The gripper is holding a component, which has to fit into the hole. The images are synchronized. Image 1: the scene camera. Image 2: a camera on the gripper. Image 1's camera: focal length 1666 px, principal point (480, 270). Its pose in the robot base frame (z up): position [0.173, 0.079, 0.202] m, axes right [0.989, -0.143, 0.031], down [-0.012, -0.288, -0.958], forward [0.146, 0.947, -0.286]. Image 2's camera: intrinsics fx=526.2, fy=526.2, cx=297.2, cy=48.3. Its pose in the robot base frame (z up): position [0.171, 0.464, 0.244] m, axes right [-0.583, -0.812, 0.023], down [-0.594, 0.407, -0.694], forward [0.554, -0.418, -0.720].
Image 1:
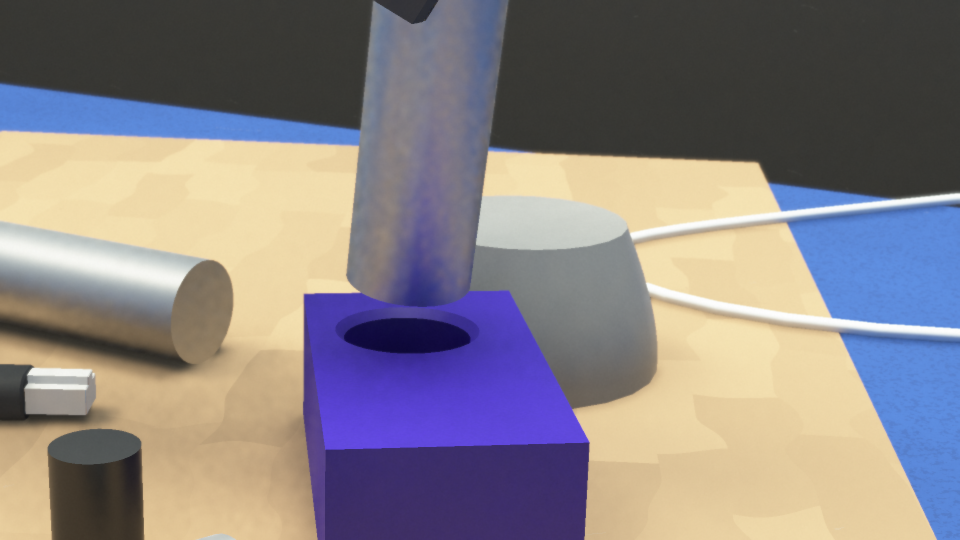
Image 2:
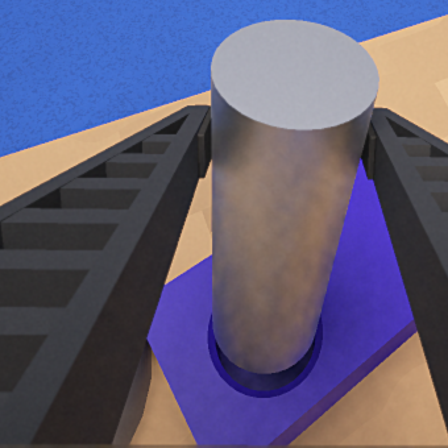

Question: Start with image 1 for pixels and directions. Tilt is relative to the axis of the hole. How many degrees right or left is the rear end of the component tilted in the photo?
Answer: 5° right.
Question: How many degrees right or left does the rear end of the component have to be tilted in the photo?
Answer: 5° left.
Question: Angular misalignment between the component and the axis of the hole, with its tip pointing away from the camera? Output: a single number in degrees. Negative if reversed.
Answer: 8
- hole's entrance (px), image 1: (407, 329)
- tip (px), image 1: (408, 279)
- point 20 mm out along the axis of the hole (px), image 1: (409, 246)
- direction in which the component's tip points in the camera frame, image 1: [-0.12, 0.91, 0.41]
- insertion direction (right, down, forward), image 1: [-0.03, 0.96, 0.29]
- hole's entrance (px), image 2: (265, 330)
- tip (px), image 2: (265, 316)
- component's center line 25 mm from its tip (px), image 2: (271, 267)
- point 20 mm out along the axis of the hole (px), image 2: (263, 306)
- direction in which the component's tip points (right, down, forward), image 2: [-0.10, 0.79, 0.61]
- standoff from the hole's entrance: 12.2 mm
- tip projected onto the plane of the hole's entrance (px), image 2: (266, 330)
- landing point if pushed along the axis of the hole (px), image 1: (407, 329)
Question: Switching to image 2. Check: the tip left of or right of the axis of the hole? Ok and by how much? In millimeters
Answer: 0.2 mm right
